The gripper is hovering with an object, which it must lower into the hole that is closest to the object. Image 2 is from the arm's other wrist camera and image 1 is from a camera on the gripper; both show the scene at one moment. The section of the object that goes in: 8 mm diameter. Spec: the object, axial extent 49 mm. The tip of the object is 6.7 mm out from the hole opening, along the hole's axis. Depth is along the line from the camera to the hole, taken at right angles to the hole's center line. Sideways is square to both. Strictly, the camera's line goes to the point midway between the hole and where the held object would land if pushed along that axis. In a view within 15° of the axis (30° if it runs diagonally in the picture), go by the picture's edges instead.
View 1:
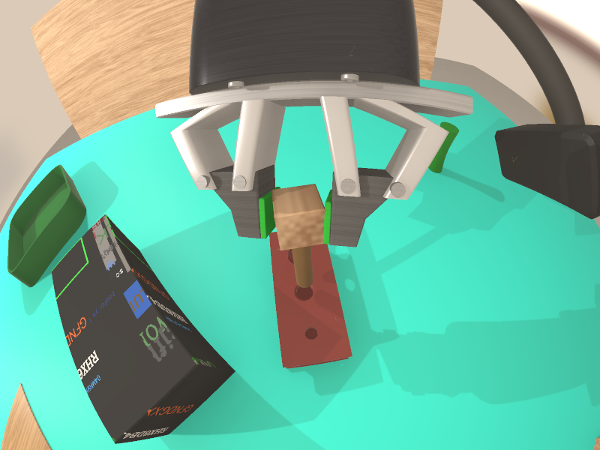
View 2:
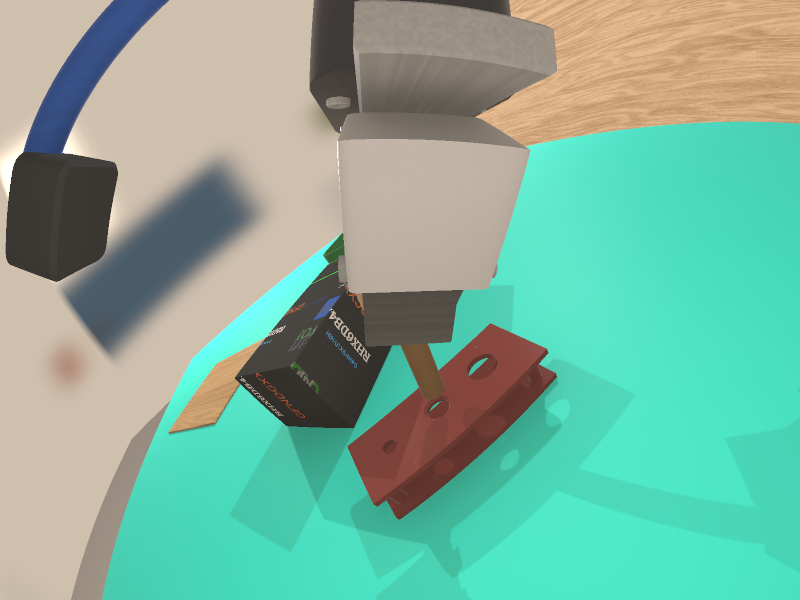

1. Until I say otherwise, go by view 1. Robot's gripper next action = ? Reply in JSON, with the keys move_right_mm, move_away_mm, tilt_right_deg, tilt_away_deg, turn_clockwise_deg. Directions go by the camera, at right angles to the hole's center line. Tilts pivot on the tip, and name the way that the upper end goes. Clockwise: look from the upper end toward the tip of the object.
{"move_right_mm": -0.7, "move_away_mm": -2.4, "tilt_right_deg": 0, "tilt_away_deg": -12, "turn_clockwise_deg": 0}
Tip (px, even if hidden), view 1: [304, 281]
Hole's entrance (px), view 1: [304, 291]
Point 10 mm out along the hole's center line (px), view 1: [303, 284]
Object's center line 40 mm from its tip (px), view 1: [298, 218]
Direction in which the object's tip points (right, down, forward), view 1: [0.07, 0.75, 0.66]
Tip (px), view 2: [434, 392]
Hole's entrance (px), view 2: [436, 407]
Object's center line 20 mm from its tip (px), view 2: [414, 345]
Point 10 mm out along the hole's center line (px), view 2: [423, 390]
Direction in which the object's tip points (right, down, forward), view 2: [0.35, 0.86, 0.37]
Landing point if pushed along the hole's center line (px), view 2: [443, 403]
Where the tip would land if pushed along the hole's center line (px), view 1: [305, 287]
